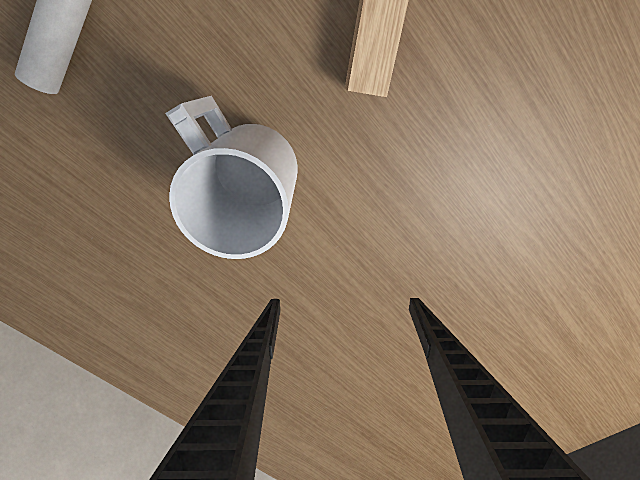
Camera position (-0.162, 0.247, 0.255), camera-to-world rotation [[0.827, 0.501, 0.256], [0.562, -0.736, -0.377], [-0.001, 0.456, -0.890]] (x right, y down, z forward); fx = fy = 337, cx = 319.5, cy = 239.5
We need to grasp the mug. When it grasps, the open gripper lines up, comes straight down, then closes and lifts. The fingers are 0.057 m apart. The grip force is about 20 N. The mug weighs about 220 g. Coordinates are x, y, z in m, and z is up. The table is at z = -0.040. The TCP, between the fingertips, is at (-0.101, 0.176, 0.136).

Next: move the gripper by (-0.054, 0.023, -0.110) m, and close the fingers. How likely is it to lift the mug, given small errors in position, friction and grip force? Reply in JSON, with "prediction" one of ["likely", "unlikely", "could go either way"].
{"prediction": "unlikely"}

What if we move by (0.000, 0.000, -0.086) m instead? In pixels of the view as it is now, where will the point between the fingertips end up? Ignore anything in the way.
(336, 223)

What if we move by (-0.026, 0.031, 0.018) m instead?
(340, 243)

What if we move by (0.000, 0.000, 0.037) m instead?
(351, 370)
